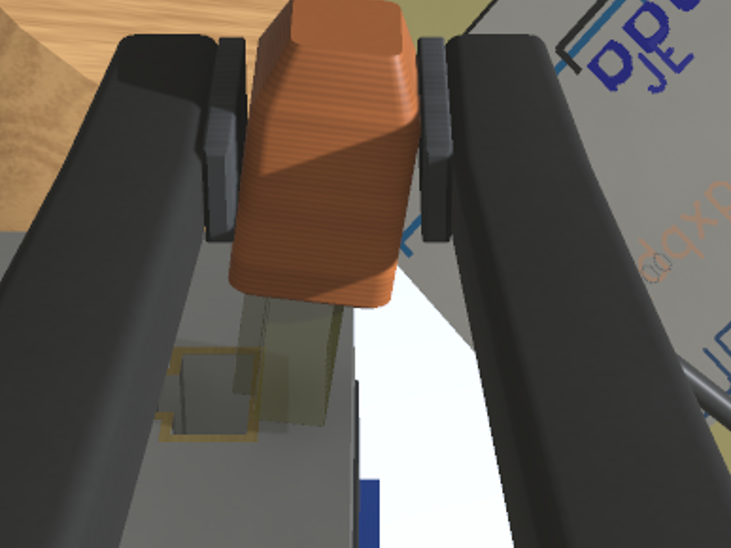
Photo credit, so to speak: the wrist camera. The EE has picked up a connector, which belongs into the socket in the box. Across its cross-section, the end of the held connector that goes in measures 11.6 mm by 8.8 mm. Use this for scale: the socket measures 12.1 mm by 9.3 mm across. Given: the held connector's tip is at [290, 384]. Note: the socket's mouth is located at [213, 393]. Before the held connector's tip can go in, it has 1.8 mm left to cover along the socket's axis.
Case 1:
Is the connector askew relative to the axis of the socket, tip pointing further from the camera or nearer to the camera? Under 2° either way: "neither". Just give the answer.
neither

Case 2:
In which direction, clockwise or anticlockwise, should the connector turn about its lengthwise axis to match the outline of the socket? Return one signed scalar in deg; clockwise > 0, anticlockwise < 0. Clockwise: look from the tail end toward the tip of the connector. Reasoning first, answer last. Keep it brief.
Across its tip, its midline runs from [244, 379] to [336, 389]
Matched to the socket, that would run from [244, 379] to [336, 389]
So it's rolled about 0°
So: 0

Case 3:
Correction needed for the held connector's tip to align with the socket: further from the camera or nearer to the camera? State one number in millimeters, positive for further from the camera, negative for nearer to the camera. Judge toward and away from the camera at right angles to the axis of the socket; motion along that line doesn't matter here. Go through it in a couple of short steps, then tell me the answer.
Tip at [290, 384], socket at [213, 393]
Gap along the axis ≈ 1.8 mm
Pushed straight in, it lands at [291, 399]
Its miss has a component of 10.2 px nearer to the camera
Scale that way ≈ 6.69 px/mm
Offset = 10.2 / 6.69 = 1.5 mm
So: +1.5

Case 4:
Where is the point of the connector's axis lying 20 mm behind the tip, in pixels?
[317, 210]

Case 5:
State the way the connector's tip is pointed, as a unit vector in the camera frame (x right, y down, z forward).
[-0.14, 0.89, 0.43]

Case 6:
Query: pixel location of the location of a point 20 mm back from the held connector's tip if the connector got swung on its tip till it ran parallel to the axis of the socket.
[286, 206]
